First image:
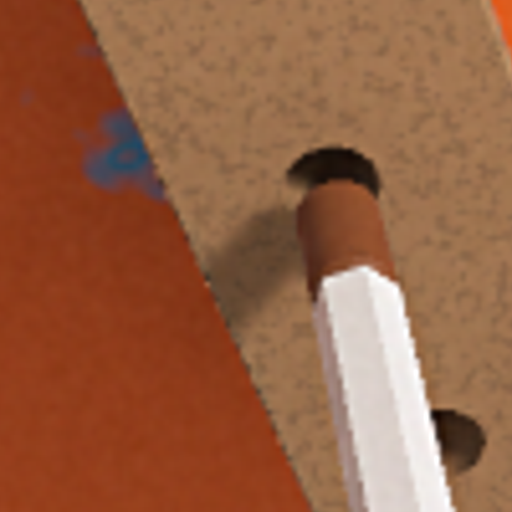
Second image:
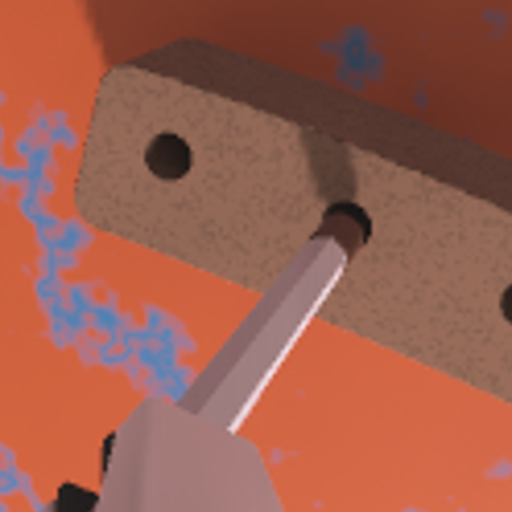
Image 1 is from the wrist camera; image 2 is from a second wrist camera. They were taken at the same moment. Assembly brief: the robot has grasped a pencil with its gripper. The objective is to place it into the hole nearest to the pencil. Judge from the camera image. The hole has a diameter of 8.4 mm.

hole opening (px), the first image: (330, 187)
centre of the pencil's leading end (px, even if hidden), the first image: (335, 207)
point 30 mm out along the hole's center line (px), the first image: (382, 442)
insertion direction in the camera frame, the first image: [0.00, -0.45, 0.89]
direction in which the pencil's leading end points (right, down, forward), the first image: [-0.01, -0.45, 0.89]
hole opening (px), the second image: (345, 226)
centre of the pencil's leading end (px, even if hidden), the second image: (342, 233)
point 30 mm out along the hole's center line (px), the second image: (296, 292)
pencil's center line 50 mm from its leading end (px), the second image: (243, 367)
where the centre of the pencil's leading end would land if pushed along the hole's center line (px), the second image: (346, 227)
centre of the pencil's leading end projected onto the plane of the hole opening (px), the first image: (331, 184)

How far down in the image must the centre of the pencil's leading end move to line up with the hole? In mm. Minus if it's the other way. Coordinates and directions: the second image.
0

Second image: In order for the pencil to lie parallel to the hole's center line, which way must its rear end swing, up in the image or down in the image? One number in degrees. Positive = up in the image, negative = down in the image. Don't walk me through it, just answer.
0
